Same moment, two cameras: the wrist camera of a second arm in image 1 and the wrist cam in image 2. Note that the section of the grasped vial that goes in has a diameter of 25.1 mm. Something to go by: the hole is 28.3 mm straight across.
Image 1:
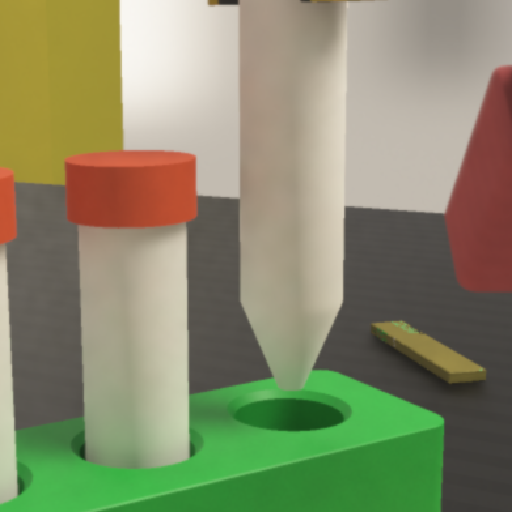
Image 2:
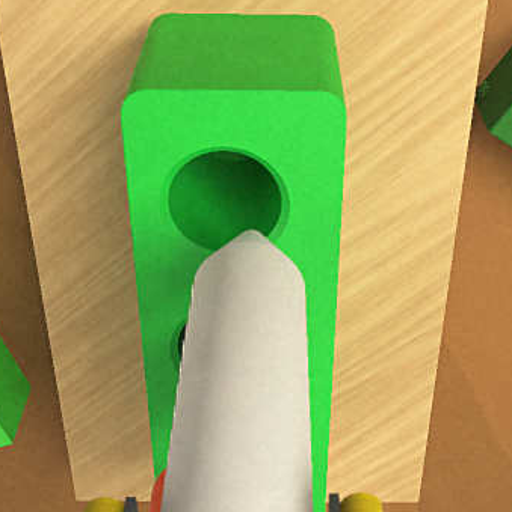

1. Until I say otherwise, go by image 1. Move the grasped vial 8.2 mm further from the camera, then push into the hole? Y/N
Yes. It's already straight, so go ahead.

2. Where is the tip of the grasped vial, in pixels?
x=290, y=386

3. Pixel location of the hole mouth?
x=289, y=409

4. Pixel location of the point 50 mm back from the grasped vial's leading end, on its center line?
x=291, y=190

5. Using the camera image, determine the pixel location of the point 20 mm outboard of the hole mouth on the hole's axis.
x=289, y=335

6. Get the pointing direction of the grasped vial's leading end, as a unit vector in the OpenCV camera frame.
[0.03, 0.97, 0.22]

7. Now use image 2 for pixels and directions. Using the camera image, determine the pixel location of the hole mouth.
x=224, y=206

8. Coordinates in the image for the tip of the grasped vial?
x=251, y=241

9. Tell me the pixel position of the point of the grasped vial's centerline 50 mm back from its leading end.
x=244, y=368

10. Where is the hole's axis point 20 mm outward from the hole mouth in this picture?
x=220, y=248

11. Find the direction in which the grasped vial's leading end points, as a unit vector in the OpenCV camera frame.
[0.00, -0.59, 0.81]

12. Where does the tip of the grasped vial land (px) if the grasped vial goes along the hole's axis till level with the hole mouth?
x=252, y=223

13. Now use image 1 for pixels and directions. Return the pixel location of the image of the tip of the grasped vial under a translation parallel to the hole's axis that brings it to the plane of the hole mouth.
x=290, y=420
